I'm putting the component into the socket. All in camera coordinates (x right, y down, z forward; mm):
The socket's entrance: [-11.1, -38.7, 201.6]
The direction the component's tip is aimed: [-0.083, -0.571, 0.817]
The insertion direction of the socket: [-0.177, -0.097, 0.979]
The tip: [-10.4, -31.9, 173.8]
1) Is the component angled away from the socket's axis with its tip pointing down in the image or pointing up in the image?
Up
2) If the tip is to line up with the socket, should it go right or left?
Right
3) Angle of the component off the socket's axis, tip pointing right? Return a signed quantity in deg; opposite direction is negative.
4
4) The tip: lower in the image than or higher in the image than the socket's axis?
Lower
